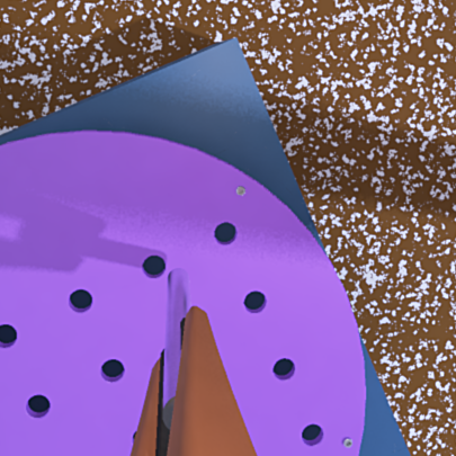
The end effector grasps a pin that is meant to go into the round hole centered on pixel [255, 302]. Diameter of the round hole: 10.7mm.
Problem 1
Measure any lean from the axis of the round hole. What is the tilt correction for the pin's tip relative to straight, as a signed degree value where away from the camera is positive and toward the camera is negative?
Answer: -3.7°
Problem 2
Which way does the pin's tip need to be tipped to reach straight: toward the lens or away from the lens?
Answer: Toward the lens, by 3.7°.
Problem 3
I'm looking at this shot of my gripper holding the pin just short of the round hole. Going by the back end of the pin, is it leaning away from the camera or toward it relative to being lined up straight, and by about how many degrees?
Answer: Toward the camera, 3.7°
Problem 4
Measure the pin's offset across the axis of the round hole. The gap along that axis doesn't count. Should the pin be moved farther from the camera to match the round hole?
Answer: Yes
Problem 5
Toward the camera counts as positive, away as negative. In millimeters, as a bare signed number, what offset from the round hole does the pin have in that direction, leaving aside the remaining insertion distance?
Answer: 27.8
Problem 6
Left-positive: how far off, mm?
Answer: 31.3 mm
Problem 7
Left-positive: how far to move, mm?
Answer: -31.3 mm
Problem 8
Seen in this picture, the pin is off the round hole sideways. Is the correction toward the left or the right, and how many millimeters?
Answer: Toward the right, 31.3 mm
